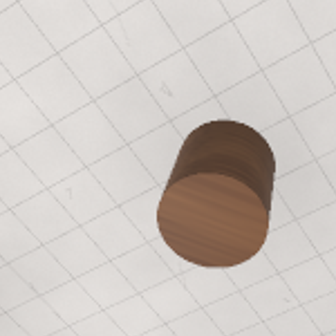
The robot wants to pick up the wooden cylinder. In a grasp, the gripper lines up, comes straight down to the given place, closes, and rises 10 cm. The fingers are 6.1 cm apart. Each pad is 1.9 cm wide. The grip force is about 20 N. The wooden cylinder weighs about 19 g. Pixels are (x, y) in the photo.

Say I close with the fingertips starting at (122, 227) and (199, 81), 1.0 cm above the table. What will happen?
A finger catches its edge, and pushes it aside.
